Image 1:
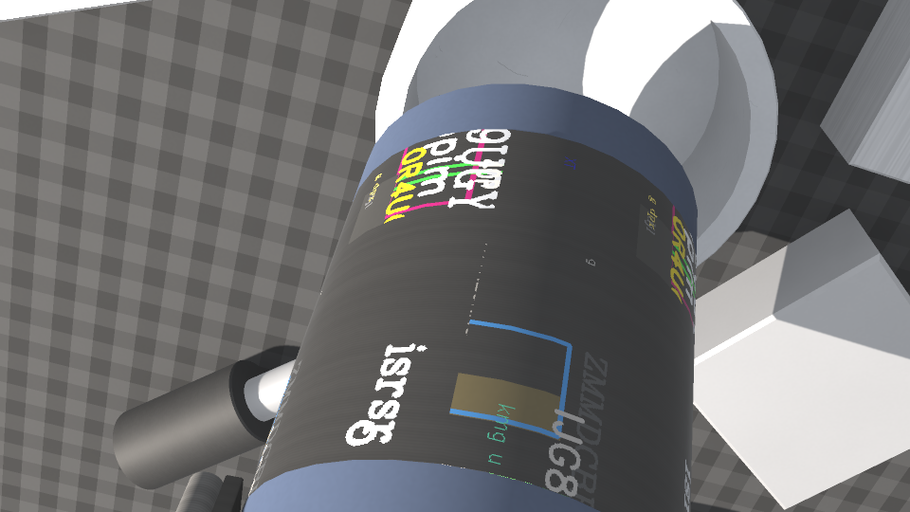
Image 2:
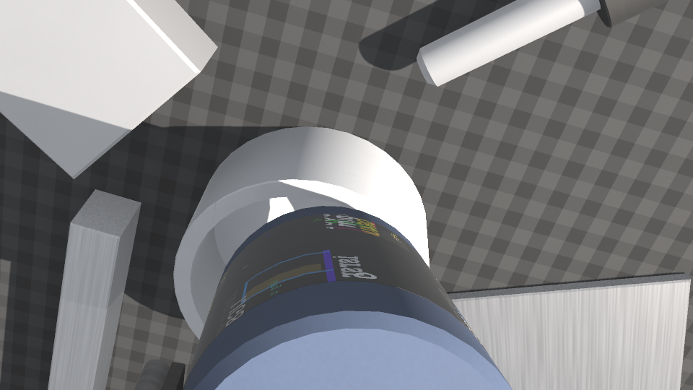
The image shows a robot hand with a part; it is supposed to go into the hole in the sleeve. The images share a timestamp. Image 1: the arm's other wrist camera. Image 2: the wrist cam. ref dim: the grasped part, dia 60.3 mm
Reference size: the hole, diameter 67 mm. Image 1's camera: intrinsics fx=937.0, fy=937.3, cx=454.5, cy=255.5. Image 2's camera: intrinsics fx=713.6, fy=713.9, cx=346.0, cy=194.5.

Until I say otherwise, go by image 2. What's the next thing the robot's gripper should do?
Tilt the part's rear end 5° left and 20° farther from the camera, pivoting on its leading end. Shift the part 7.8 mm left and 7.8 mm farther from the camera. Then slide it straight in.
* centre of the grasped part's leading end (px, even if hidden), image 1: (527, 208)
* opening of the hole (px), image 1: (573, 141)
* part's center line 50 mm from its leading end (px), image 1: (481, 449)
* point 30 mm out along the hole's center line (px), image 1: (582, 211)
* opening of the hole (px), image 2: (301, 293)
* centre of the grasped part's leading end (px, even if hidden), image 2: (326, 312)
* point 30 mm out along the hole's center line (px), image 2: (288, 364)
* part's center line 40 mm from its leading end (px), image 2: (334, 374)
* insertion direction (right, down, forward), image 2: [0.06, -0.49, 0.87]
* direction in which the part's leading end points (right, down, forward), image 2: [-0.08, -0.18, 0.98]
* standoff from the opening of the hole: 16.4 mm
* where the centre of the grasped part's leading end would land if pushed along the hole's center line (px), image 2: (330, 277)
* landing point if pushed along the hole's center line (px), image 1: (526, 171)
